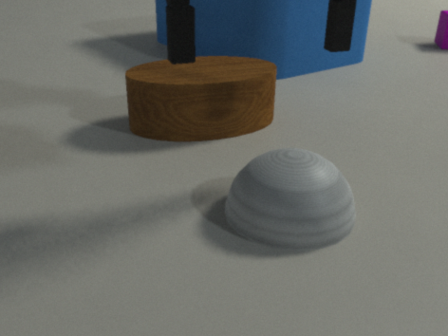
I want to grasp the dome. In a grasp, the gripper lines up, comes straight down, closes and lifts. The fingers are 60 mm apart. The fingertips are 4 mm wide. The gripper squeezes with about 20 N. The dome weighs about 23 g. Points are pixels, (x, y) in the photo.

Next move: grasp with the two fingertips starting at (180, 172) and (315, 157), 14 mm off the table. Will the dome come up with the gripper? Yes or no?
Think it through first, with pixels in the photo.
Way in: clear.
The fingers overlap it by 6 mm from their tips.
They meet a corner or a slope.
That's too steep for friction to hold.
Answer: No
